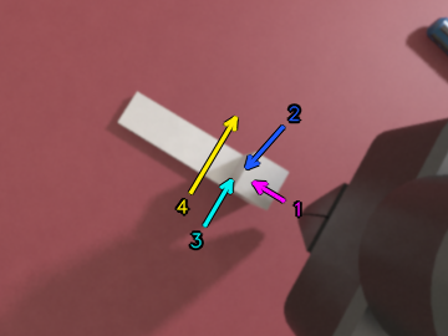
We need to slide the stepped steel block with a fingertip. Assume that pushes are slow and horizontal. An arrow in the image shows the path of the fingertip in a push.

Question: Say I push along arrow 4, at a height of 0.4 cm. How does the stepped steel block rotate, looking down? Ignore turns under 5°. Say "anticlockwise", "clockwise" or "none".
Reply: clockwise
